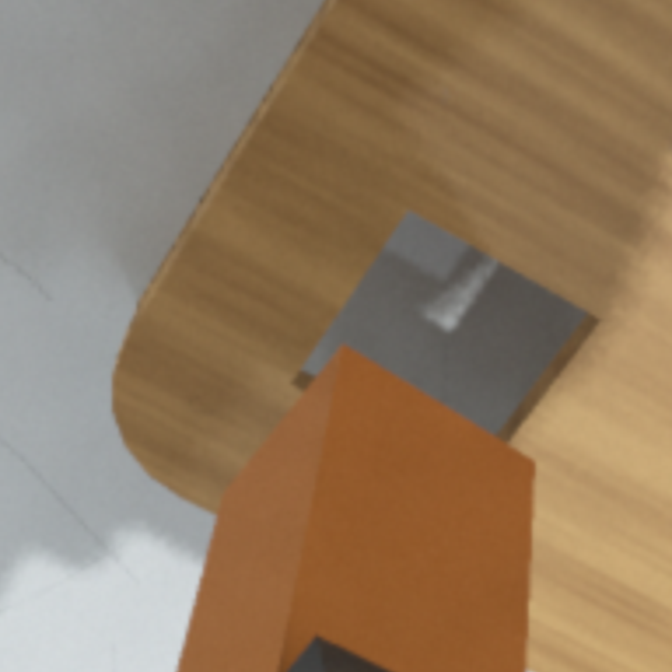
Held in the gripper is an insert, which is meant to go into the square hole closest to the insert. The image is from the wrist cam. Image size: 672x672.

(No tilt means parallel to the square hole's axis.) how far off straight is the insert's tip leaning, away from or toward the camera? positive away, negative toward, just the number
-4°

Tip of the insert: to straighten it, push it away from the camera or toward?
Away

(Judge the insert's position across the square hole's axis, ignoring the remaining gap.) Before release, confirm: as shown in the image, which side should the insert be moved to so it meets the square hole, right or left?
Right

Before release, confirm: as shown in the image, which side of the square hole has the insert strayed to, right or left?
Left

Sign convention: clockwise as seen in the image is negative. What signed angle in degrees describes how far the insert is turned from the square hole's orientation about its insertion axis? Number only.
-2

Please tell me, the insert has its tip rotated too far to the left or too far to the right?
Too far to the right.

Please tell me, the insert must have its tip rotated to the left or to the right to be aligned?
To the left.

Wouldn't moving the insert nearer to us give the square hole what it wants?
Yes

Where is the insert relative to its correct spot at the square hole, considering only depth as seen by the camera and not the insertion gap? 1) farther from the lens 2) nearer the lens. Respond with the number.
1
